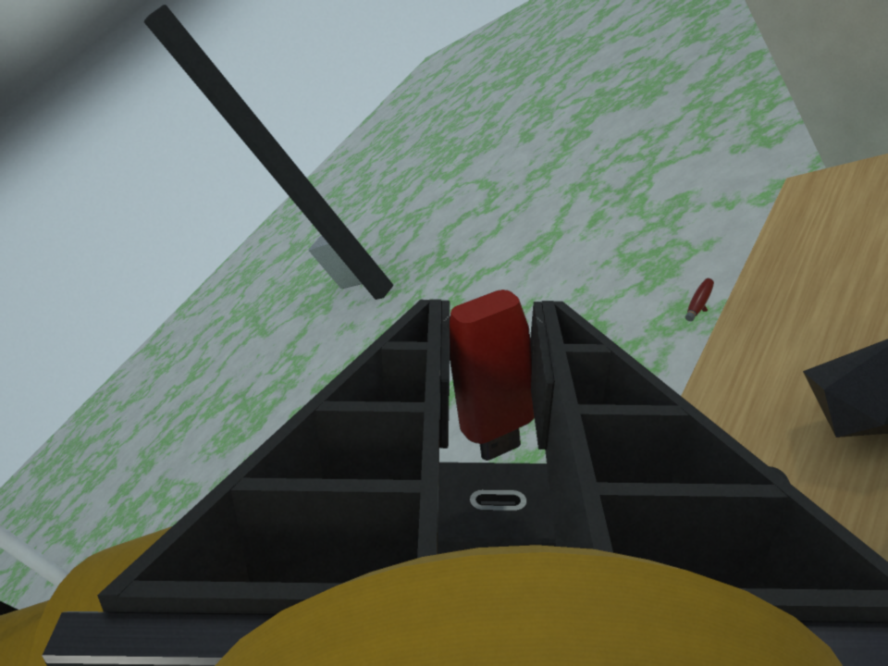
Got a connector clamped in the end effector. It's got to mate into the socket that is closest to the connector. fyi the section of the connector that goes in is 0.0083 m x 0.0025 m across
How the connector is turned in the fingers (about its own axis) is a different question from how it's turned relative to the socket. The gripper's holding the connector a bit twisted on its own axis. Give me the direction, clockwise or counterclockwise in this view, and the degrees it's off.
Counterclockwise, 27°
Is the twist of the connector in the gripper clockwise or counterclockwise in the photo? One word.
counterclockwise
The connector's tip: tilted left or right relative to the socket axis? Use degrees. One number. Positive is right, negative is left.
8
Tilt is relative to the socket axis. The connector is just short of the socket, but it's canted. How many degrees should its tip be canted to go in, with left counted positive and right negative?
+8°
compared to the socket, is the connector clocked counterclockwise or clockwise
counterclockwise
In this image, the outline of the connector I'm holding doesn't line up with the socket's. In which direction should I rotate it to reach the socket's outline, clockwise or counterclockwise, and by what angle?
Clockwise, 27°.
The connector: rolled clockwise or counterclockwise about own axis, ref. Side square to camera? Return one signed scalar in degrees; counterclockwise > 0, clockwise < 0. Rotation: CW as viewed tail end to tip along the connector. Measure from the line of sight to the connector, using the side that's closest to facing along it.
26
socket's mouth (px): x=498, y=500
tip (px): x=501, y=450
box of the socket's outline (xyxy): [475, 494, 520, 506]
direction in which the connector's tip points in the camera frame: [0.12, 0.82, 0.56]
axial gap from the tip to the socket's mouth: 11 mm
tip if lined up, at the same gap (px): x=501, y=459
